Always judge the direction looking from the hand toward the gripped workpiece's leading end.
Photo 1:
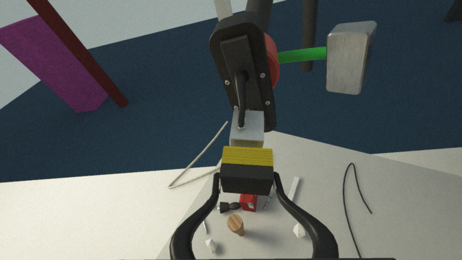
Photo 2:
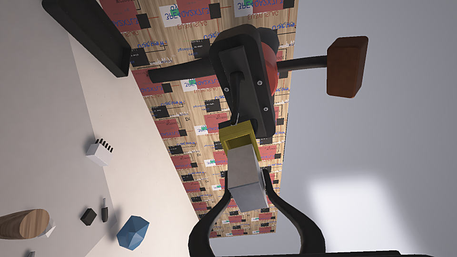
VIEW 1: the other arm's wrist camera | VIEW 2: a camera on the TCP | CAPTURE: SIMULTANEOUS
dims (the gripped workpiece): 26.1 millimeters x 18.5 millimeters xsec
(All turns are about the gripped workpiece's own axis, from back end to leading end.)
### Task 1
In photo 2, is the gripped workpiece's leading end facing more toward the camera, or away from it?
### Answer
away
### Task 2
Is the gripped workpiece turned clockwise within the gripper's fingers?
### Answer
no
